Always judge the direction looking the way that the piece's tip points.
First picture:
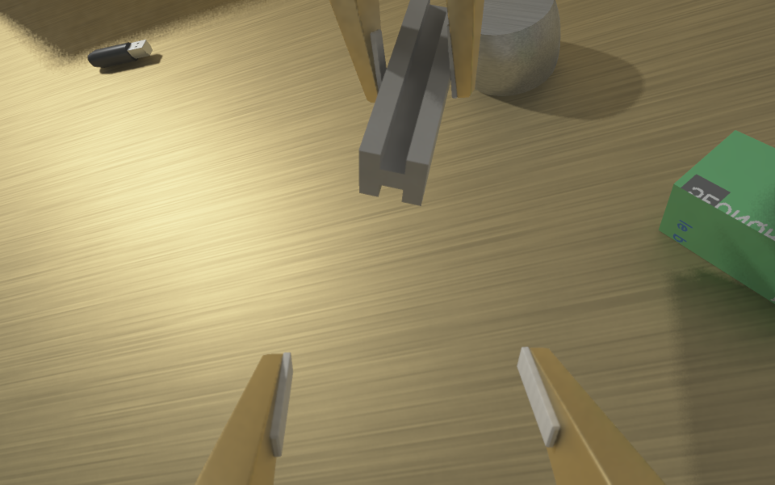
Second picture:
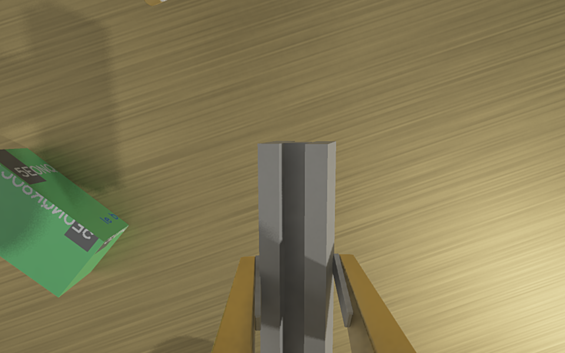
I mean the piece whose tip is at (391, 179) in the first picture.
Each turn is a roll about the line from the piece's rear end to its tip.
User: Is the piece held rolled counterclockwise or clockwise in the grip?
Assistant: counterclockwise
